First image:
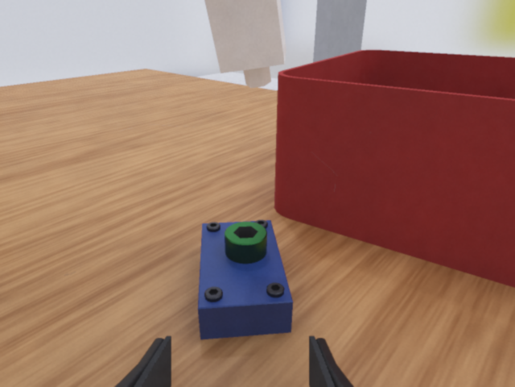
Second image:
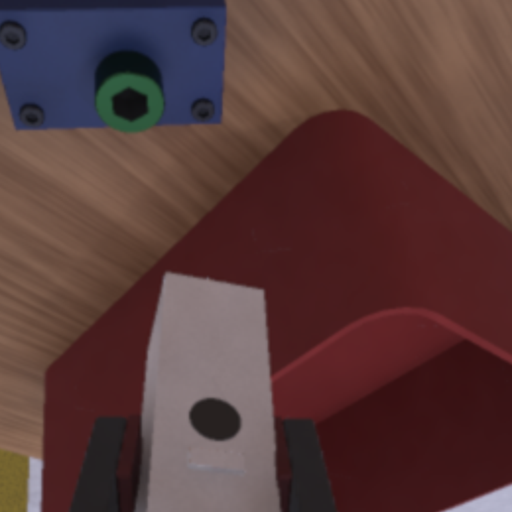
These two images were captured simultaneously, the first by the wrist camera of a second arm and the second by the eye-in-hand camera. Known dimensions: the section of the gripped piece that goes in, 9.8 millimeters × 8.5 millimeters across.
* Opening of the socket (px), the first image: [245, 232]
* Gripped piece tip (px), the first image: [258, 83]
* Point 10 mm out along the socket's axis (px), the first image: [245, 210]
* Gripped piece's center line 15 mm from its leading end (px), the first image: [251, 42]
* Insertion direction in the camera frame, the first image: [0.00, 0.90, 0.44]
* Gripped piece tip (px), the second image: [203, 294]
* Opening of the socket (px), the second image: [130, 105]
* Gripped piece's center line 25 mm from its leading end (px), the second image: [202, 380]
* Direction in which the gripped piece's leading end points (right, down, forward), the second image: [-0.02, -0.74, 0.67]
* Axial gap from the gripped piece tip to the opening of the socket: 57.0 mm
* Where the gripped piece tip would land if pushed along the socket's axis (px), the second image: [182, 124]
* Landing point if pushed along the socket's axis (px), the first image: [257, 215]
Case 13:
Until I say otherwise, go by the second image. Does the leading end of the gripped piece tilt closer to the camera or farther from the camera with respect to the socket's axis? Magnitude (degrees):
10.8 degrees farther
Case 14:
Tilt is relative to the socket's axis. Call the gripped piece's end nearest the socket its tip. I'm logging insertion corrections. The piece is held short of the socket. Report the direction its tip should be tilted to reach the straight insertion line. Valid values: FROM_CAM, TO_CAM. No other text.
TO_CAM
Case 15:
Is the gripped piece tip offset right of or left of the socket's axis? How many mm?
12.9 mm right
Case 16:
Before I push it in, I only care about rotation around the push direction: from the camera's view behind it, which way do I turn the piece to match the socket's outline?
Counterclockwise
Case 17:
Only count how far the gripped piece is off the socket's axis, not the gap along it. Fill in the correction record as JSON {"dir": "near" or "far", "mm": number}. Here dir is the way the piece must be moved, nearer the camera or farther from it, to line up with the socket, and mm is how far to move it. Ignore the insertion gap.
{"dir": "near", "mm": 6.9}
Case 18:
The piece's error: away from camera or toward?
Away from the camera.
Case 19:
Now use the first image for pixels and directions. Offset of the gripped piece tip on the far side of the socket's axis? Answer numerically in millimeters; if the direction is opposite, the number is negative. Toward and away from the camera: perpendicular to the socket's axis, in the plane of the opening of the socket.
13.7
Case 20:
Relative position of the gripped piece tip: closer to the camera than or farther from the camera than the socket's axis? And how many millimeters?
13.7 mm farther
